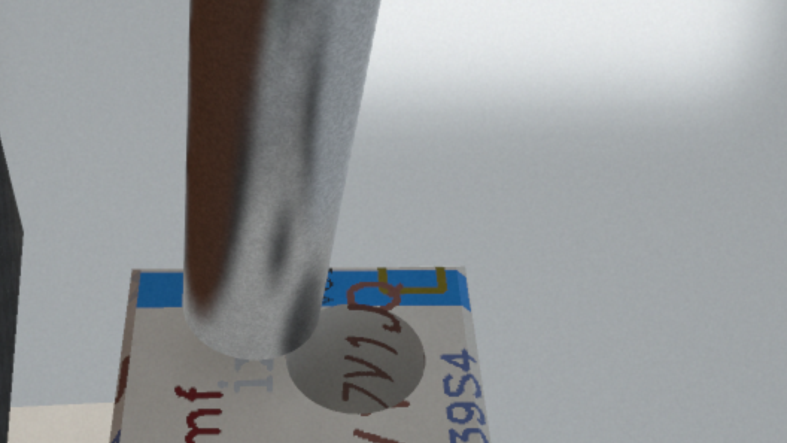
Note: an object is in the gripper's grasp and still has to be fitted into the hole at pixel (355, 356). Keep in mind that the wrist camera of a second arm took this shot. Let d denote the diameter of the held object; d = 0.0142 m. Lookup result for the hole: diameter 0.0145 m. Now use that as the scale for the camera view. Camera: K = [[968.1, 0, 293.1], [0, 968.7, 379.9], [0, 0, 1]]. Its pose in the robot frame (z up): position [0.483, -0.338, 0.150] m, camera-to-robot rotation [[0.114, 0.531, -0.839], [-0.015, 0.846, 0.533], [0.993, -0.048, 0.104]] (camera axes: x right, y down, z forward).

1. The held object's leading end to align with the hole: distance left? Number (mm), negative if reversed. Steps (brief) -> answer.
Tip at (250, 317), hole at (355, 356)
Gap along the axis ≈ 2.0 mm
Pushed straight in, it lands at (251, 329)
Its miss has a component of 104.2 px left
Scale that way ≈ 9.5 px/mm
Offset = 104.2 / 9.5 = 11.0 mm
So: -11.0

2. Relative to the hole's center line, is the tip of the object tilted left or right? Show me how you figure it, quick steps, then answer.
Tip at (250, 317)
30 mm back along its center line: (276, 74)
If it were straight, that would be at (233, 74)
The difference has a component of 43.0 px right
At about 12.49 px/mm, that's 43.0 / 12.49 = 3.4 mm
Its tail end leans asin(3.4 / 30) = 7° that way, so its tip points left
So: left

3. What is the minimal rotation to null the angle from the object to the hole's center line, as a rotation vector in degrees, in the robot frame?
[6, 2, 0]

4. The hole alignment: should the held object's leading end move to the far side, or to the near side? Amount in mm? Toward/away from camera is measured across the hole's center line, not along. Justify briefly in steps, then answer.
Tip at (250, 317), hole at (355, 356)
Gap along the axis ≈ 2.0 mm
Pushed straight in, it lands at (251, 329)
Its miss has a component of 27.5 px to the far side
Scale that way ≈ 7.43 px/mm
Offset = 27.5 / 7.43 = 3.7 mm
So: near side, 3.7 mm

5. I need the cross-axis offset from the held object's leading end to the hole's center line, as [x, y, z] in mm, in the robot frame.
[4.8, 1.1, 10.5]
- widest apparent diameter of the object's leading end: 99 px
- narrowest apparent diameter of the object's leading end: 75 px
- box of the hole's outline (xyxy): [286, 304, 425, 413]
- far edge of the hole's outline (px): (353, 303)
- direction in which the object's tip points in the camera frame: [-0.11, 0.60, 0.80]
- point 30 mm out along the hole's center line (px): (371, 124)
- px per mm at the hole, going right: 9.6
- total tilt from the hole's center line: 7°
